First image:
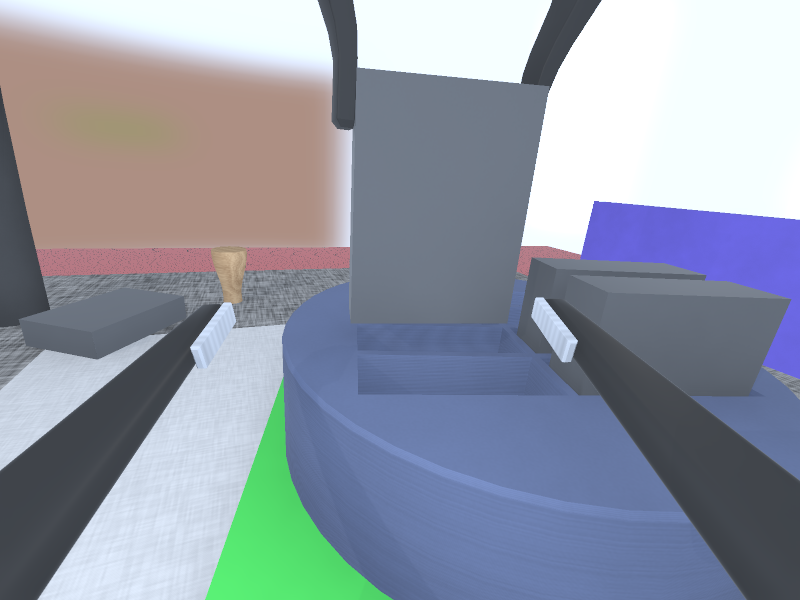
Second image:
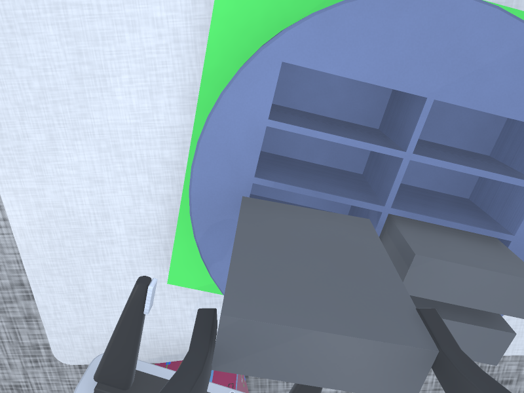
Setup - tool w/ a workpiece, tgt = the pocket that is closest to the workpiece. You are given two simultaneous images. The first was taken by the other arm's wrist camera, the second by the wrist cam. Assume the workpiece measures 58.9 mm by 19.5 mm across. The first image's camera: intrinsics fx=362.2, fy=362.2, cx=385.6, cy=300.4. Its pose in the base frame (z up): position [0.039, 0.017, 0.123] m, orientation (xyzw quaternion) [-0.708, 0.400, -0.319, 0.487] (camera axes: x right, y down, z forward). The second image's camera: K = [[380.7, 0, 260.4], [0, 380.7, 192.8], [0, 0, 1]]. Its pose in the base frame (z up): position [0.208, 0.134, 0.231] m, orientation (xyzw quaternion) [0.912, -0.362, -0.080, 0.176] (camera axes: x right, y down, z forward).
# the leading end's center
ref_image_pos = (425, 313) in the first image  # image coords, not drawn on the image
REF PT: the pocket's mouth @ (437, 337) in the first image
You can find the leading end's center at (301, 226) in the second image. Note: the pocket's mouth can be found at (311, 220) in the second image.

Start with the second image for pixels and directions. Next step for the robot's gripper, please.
Turn the workpiece 3 degrees clockwise, as seen from its tail end. Move the workpiece 5.0 mm right and 3.0 mm to the far side. Then push it straight in.

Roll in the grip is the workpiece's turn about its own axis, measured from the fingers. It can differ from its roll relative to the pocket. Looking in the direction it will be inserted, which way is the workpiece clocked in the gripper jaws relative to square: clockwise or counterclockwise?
Clockwise

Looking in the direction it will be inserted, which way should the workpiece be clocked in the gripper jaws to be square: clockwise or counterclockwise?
Counterclockwise

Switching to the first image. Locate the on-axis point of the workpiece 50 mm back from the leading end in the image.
(438, 179)

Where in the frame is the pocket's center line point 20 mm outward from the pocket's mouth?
(442, 290)

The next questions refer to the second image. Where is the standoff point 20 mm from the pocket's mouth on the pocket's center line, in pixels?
(316, 240)

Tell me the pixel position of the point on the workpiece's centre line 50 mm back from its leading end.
(312, 294)

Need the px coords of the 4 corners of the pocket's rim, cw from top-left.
(252, 183), (382, 212), (365, 255), (241, 228)

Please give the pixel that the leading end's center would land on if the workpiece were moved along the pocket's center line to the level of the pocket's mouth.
(300, 217)

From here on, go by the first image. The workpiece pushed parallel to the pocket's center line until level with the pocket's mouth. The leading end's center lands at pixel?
(422, 336)
